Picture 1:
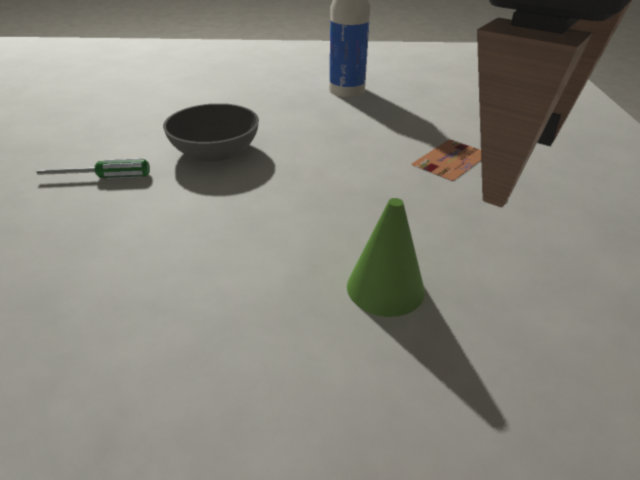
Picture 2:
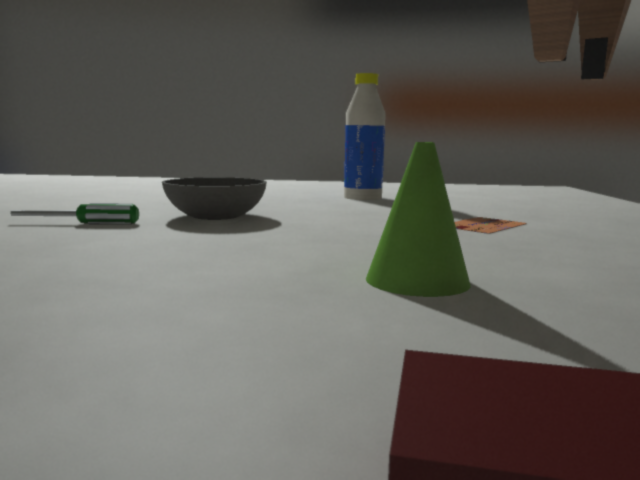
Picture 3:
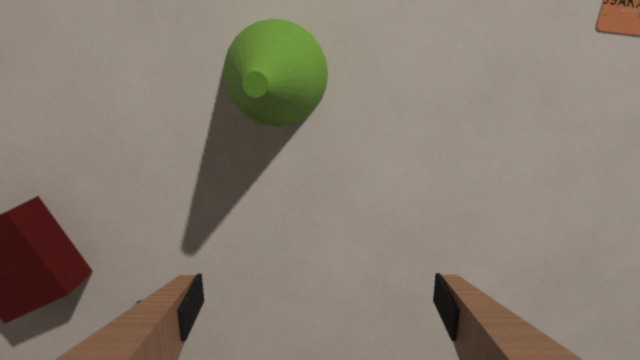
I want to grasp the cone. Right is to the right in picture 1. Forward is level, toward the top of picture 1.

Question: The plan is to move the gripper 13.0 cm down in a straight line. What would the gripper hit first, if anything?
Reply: The table
